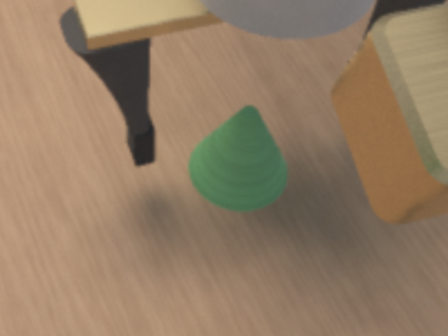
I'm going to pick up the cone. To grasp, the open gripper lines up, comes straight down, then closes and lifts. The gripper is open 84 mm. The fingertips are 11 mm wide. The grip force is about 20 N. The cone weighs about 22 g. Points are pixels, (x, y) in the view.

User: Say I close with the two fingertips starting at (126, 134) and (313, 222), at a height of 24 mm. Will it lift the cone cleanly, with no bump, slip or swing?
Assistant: No
